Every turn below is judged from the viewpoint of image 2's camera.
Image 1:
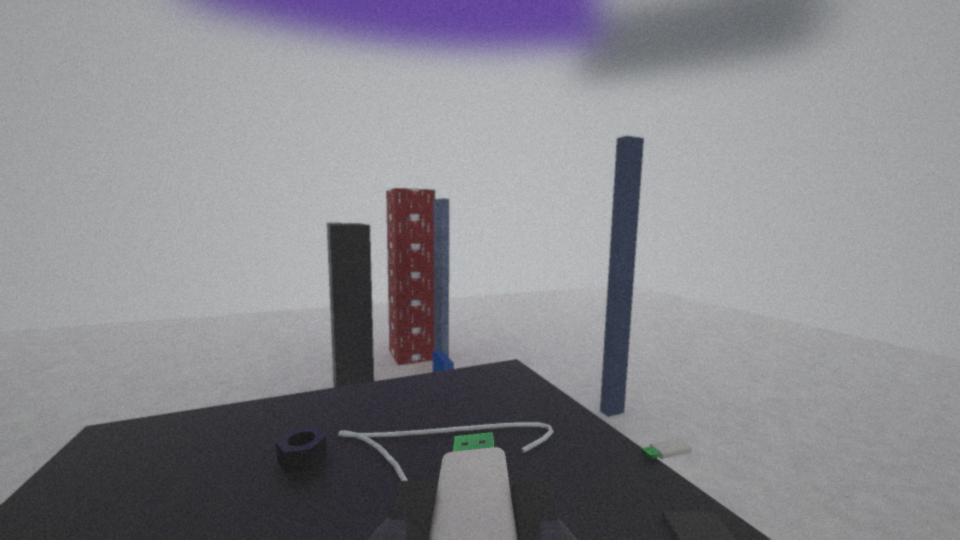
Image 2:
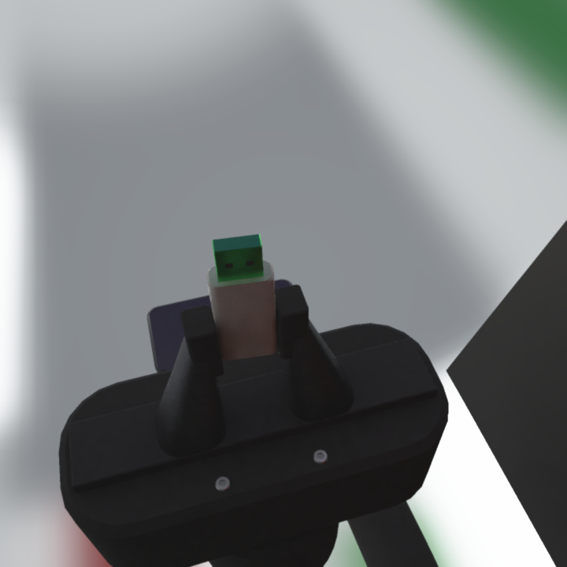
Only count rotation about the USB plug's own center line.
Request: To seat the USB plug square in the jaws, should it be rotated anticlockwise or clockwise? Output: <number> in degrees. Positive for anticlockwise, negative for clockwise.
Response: 7
